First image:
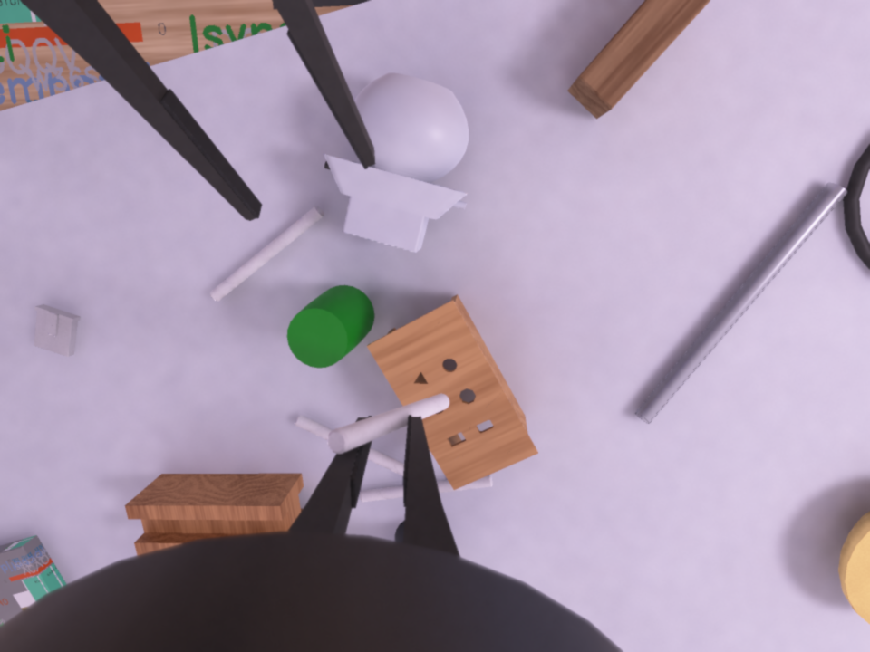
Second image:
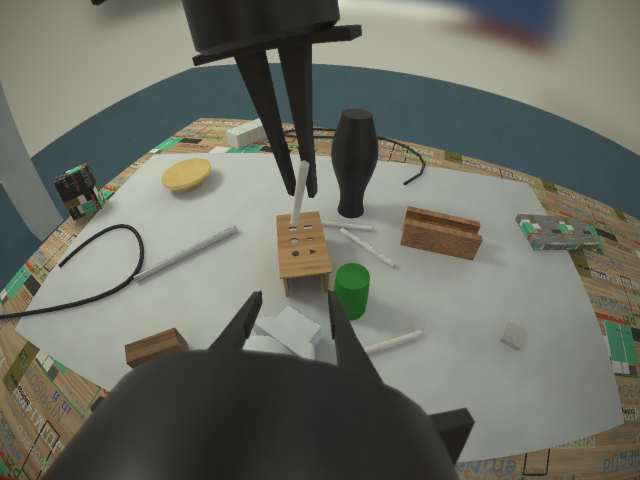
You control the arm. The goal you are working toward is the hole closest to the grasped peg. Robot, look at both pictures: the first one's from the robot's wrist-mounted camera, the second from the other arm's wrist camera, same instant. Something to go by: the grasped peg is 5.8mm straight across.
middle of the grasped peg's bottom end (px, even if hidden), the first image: [442, 401]
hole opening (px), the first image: [449, 365]
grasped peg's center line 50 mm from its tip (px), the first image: [376, 426]
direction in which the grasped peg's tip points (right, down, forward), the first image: [0.37, 0.00, 0.93]
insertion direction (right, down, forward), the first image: [0.10, -0.26, 0.96]
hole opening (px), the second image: [295, 253]
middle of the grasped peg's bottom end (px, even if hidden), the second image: [294, 223]
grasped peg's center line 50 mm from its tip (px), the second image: [300, 184]
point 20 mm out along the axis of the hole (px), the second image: [293, 236]
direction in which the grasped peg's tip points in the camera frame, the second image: [-0.16, 0.43, 0.89]
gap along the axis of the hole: 31.9 mm
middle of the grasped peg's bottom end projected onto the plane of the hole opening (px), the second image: [297, 251]
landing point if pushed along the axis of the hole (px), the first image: [449, 371]

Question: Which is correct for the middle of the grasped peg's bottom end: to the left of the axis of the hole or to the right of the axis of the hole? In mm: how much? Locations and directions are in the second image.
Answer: right, 1.4 mm

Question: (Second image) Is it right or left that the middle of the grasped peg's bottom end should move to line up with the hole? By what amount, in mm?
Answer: left, 1.4 mm

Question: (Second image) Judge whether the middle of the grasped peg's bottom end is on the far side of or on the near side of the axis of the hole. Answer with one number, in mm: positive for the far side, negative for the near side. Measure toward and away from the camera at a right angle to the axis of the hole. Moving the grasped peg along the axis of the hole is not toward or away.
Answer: 2.2

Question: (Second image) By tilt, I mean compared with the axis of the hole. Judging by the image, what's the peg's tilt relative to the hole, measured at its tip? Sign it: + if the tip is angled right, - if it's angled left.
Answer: -7°

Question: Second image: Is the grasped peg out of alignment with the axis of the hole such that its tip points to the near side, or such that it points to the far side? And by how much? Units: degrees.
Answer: far side, 20 degrees

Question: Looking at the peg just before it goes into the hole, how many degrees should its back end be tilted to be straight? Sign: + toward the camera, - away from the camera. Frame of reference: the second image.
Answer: -20°

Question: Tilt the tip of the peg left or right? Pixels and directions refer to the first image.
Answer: Left

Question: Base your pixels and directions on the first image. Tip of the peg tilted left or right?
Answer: Right
